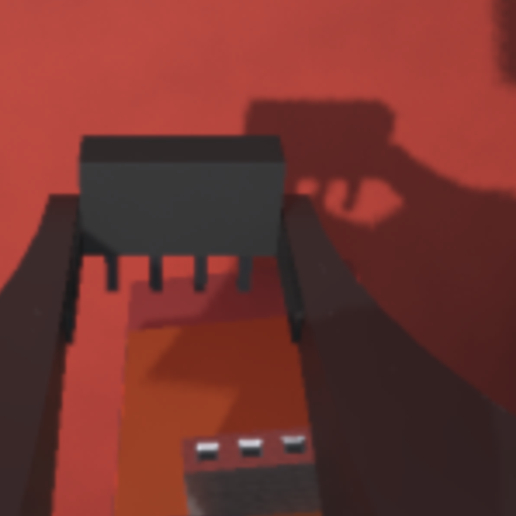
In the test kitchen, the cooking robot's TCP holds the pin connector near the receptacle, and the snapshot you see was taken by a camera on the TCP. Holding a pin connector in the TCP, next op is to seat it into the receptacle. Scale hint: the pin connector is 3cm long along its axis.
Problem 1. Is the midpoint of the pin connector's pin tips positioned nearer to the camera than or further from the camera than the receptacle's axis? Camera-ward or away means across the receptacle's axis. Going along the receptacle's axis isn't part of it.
further

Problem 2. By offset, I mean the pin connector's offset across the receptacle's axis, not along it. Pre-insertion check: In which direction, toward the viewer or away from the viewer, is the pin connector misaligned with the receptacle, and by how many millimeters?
Away from the viewer, 14 mm

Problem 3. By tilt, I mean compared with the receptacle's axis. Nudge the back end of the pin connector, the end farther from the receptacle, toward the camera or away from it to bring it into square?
Away from it

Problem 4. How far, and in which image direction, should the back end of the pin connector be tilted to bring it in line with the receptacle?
7° to the left

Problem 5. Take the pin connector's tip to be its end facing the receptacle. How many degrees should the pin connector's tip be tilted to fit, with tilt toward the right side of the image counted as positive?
7°

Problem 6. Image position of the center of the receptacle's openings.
[273, 447]

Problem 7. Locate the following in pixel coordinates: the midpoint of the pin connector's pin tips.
[178, 287]

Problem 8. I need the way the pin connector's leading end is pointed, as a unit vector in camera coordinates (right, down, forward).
[0.00, 0.80, 0.61]

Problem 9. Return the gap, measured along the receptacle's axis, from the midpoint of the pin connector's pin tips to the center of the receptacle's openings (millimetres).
27 mm

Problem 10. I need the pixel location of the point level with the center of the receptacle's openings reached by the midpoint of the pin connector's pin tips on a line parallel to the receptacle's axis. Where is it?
[192, 404]
